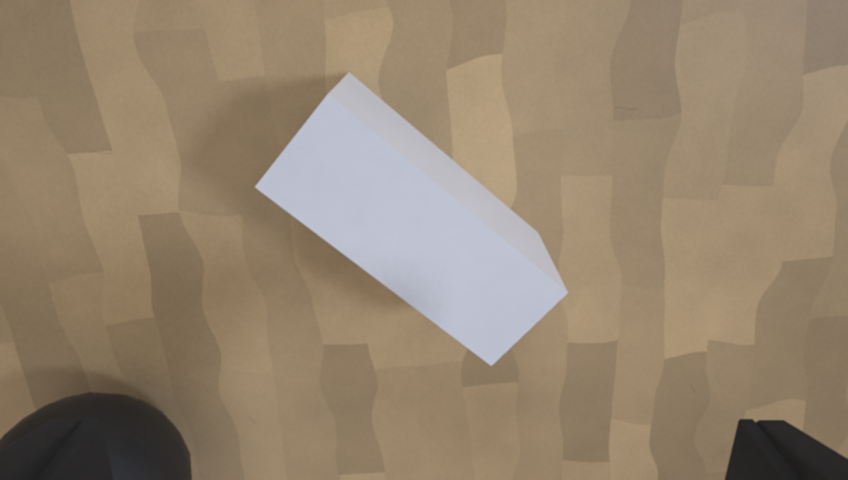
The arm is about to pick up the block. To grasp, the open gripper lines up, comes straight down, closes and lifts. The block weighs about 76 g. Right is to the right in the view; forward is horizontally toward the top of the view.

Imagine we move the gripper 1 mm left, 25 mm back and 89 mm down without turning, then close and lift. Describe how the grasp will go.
It slips out as the fingers close.
